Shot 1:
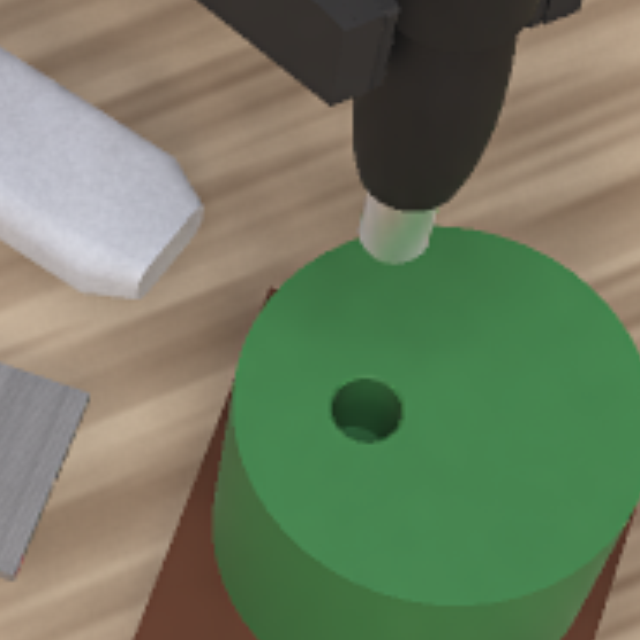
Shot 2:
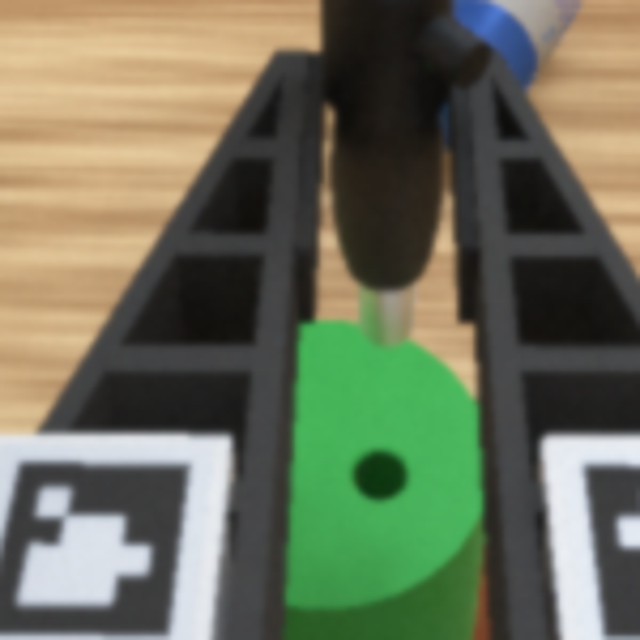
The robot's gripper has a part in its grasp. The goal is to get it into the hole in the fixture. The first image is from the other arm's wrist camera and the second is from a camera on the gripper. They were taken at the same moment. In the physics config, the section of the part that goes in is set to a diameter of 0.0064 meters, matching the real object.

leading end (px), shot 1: (392, 240)
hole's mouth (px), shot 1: (367, 408)
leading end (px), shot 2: (386, 329)
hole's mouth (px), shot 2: (379, 474)
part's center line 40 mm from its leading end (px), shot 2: (387, 67)
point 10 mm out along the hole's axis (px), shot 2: (382, 422)
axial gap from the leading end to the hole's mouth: 30.0 mm
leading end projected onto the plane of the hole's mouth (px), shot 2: (379, 495)
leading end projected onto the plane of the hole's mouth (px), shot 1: (353, 384)
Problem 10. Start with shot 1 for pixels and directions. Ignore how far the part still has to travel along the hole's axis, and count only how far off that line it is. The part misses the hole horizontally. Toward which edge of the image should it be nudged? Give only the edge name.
right
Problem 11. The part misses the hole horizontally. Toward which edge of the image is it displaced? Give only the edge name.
left
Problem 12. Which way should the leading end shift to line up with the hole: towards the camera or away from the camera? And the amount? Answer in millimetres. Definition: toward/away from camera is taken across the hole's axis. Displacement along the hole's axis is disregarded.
towards, 2.2 mm
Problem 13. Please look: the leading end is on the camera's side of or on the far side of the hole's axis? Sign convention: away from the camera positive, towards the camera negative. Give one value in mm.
2.2
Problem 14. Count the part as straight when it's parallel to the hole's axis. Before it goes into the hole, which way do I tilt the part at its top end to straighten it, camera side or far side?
Camera side
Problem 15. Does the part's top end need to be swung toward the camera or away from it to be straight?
The top end needs to be swung toward the camera.
